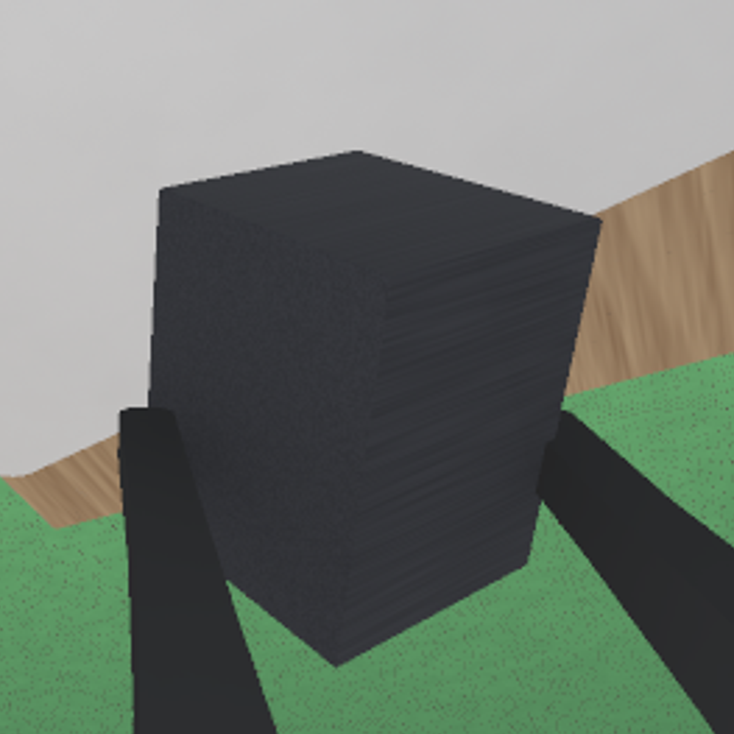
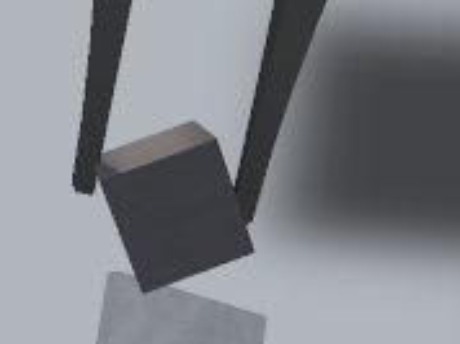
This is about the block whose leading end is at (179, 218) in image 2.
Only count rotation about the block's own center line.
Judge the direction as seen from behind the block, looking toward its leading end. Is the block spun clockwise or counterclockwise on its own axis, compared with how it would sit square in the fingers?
Clockwise
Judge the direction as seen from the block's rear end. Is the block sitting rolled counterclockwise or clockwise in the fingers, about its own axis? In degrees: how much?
Clockwise, 32 deg
